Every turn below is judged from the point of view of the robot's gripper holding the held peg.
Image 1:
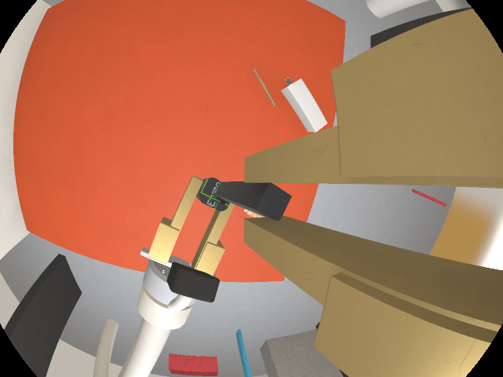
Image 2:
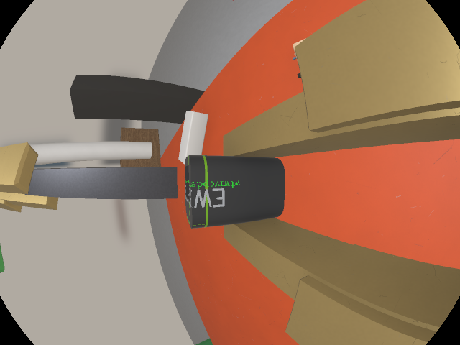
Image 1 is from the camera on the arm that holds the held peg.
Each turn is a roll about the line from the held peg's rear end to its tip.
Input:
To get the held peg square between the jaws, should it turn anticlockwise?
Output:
yes

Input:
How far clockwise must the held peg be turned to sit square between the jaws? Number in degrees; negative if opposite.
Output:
-29
